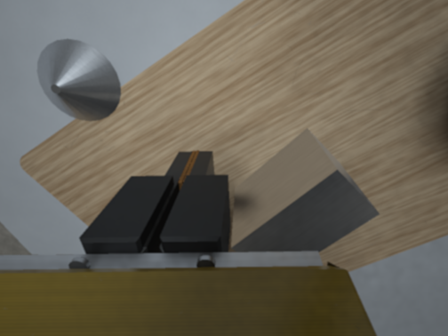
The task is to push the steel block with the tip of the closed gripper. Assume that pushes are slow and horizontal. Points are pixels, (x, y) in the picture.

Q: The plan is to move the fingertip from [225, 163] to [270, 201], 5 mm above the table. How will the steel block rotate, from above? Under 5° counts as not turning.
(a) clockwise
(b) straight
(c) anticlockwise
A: c
